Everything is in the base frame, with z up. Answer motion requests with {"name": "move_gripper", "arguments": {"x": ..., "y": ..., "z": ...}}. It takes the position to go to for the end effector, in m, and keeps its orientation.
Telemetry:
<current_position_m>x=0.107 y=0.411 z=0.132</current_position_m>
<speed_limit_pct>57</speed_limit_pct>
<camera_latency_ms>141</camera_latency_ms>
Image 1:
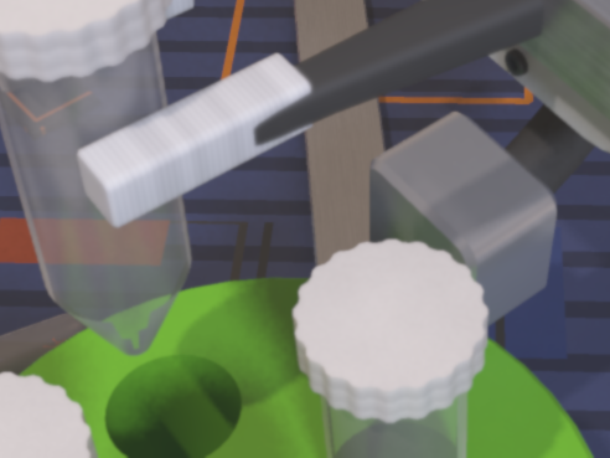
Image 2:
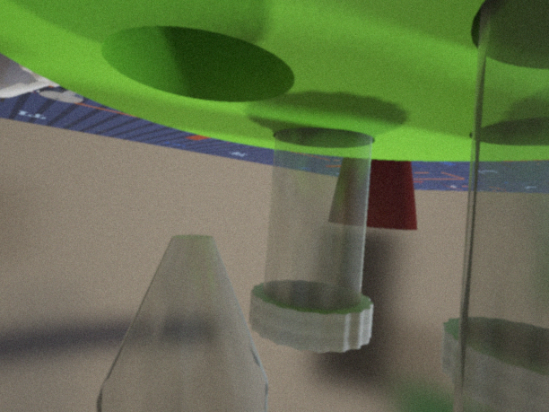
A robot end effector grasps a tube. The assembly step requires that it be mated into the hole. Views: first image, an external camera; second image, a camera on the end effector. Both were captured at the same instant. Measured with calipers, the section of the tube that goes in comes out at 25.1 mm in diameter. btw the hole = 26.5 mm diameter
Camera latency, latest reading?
141 ms
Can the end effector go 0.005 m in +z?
{"name": "move_gripper", "arguments": {"x": 0.107, "y": 0.411, "z": 0.137}}
